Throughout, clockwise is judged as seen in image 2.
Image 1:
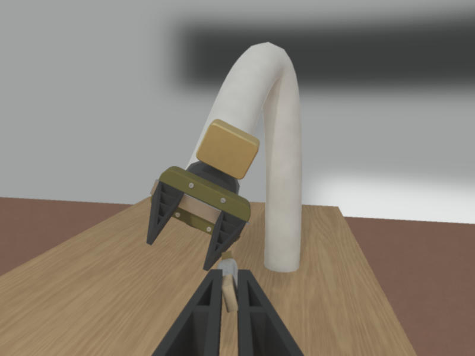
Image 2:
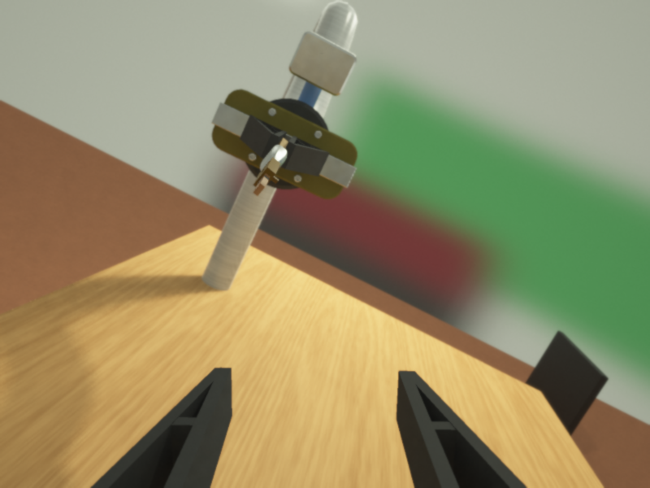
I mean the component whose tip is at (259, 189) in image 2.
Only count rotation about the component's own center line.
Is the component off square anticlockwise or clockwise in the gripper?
Clockwise
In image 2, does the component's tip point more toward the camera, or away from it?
Toward
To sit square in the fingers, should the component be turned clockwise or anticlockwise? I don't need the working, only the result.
Anticlockwise
